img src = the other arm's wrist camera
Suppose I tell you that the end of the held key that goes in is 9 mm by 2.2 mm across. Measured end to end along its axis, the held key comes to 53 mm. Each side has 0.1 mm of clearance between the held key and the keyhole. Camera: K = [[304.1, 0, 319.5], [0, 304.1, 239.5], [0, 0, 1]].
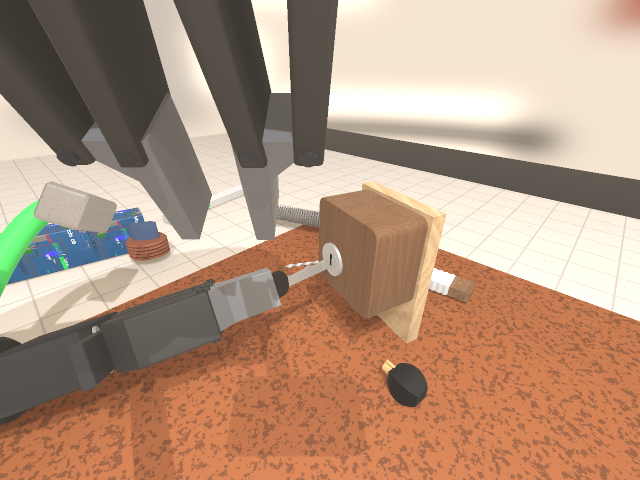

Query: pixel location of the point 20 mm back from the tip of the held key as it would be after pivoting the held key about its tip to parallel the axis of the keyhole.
(303, 269)

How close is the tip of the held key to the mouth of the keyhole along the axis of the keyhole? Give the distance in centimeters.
0.17 cm

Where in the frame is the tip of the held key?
(328, 262)

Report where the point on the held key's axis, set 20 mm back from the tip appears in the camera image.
(304, 272)

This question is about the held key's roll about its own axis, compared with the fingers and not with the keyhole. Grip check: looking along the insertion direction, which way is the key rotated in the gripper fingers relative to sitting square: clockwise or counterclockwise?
Clockwise

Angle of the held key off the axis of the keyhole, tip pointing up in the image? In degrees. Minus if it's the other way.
+7

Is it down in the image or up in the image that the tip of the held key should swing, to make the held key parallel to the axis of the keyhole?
down

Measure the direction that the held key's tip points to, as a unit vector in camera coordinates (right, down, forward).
[0.83, -0.34, 0.44]

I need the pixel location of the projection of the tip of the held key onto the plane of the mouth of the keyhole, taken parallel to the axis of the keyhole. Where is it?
(330, 261)

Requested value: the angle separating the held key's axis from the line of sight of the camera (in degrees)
64

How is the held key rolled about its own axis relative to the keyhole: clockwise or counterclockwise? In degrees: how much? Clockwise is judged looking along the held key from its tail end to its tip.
Hard to tell from this view: probably between 18° clockwise and 19° counterclockwise. A closer look or another angle would help.
